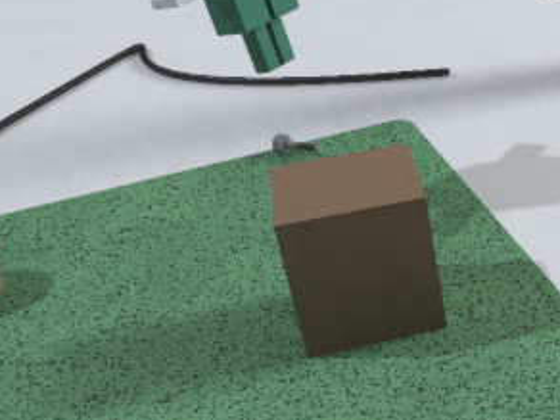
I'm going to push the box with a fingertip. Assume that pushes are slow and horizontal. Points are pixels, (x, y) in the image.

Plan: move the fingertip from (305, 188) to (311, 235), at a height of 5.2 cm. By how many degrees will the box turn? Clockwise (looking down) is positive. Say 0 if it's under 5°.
-40
